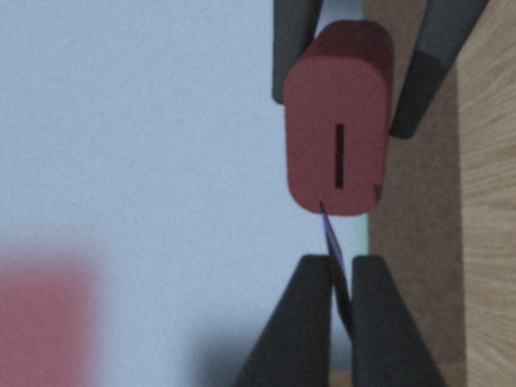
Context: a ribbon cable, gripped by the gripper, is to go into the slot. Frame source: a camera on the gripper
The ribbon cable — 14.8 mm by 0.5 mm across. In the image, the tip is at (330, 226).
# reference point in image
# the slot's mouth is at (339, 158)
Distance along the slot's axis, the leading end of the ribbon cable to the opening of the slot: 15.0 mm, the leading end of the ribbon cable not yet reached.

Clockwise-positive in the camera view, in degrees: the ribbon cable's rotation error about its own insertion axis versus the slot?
-17°
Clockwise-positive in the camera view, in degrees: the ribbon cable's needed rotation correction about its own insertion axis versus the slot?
17°
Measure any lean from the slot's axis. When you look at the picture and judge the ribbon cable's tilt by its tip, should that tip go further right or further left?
The tip should go further right.
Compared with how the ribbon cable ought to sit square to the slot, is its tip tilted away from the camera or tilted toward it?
Toward it
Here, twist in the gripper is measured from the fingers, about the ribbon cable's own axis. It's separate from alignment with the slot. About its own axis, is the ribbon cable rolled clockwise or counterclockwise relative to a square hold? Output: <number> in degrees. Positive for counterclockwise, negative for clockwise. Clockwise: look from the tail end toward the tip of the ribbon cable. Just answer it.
17
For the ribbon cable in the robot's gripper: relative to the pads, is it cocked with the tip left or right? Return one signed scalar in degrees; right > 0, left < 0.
-8
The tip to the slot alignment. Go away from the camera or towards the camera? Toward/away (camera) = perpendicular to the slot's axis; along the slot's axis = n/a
Towards
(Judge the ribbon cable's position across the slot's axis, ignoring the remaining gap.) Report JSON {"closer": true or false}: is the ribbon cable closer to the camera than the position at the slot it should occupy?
{"closer": false}
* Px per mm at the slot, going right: 4.4
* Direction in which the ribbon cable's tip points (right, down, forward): [-0.12, -0.60, 0.79]
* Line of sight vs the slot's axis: 25°
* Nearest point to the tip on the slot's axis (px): (330, 187)
